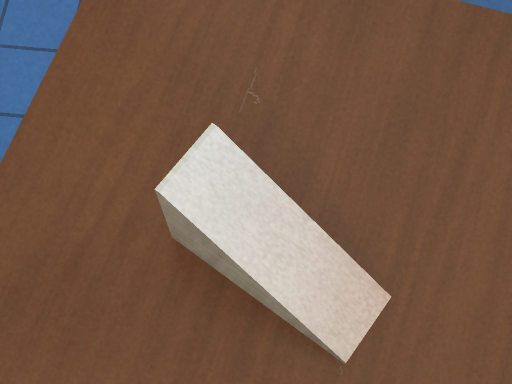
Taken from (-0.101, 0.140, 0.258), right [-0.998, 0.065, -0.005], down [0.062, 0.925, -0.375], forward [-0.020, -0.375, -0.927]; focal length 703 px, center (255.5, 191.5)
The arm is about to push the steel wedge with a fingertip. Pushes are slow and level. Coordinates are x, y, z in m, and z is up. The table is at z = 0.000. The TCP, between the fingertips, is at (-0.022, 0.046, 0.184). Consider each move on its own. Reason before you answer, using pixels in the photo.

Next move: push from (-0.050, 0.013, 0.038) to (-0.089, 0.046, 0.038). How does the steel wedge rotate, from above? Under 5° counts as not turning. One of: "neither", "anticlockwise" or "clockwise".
Center of mass: (253, 235)
Path: (93, 102) to (205, 181)
The line of the push goes through the center of mass.
That leaves almost no lever to turn it.
Answer: neither

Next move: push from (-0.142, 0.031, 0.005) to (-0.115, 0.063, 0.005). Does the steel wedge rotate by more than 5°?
Center of mass: (253, 235)
Path: (346, 169) to (282, 253)
Looking along the push, its line passes 0.010 m left of the center of mass.
Pushing on the left turns it clockwise.
Answer: Yes

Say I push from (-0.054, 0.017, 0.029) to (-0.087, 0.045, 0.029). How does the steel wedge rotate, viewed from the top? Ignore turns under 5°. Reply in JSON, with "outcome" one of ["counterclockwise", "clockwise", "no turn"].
Center of mass: (253, 235)
Path: (111, 124) to (202, 188)
The line of the push goes through the center of mass.
That leaves almost no lever to turn it.
Answer: {"outcome": "no turn"}
